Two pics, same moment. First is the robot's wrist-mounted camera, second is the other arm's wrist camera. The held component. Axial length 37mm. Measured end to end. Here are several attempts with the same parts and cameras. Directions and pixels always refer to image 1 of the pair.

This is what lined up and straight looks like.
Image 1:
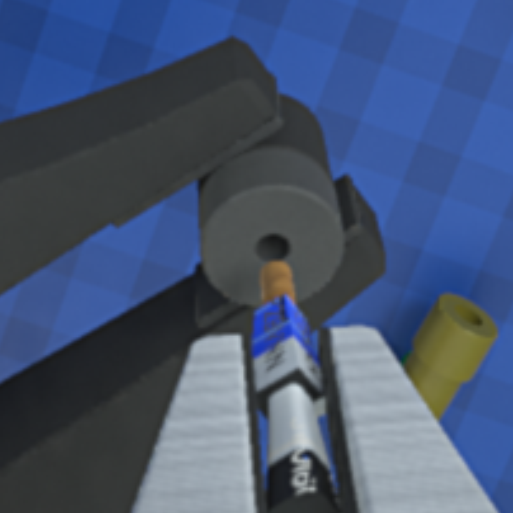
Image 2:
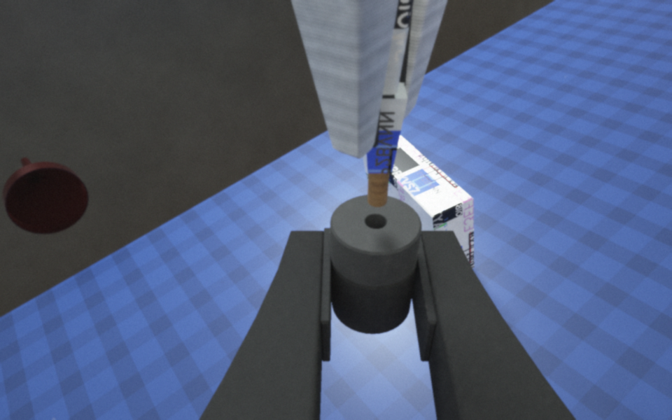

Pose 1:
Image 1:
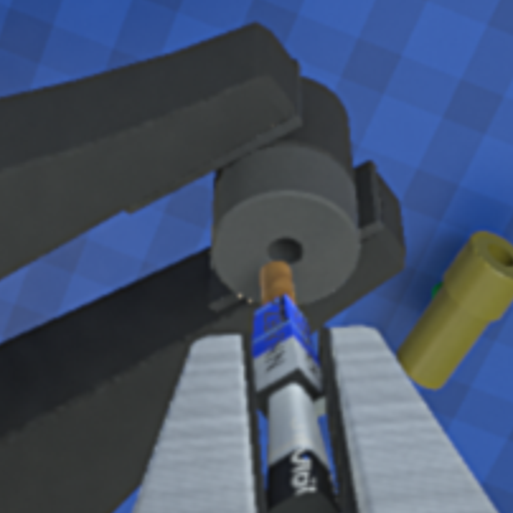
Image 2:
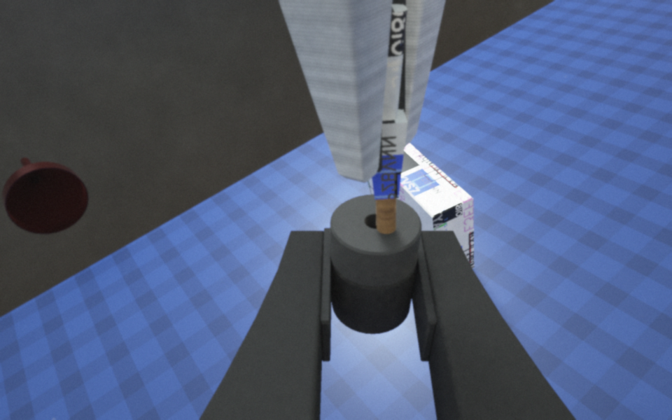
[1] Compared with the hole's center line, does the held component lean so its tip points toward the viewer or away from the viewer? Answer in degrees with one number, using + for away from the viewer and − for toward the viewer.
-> 7
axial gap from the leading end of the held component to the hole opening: 0 mm

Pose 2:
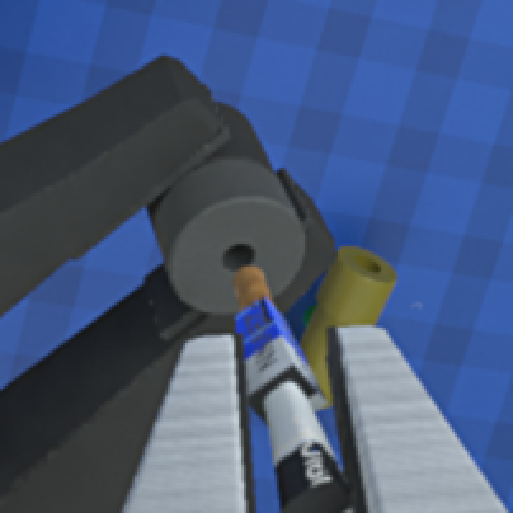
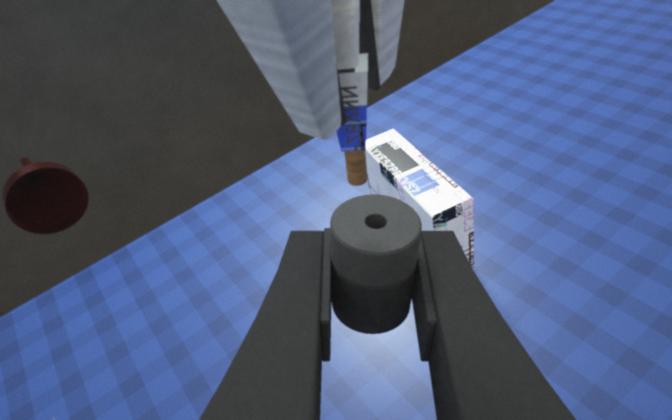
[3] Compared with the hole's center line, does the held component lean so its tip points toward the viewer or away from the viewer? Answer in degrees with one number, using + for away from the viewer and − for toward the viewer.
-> 5
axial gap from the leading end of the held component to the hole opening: 8 mm

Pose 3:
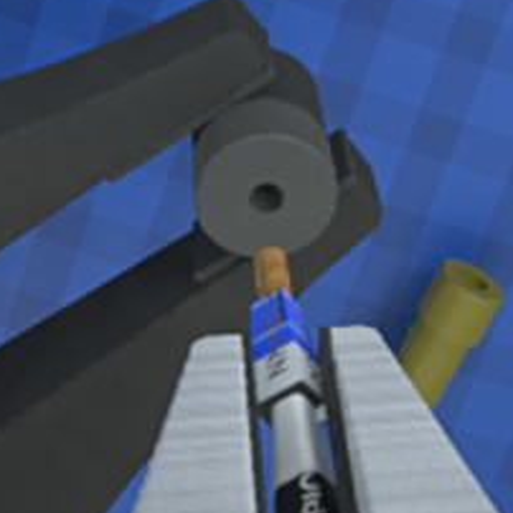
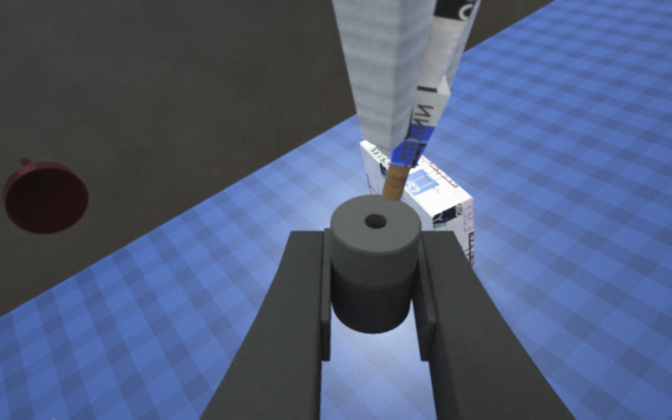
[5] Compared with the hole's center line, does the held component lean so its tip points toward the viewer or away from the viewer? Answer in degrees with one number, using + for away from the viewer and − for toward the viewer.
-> -9
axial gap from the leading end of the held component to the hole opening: 8 mm
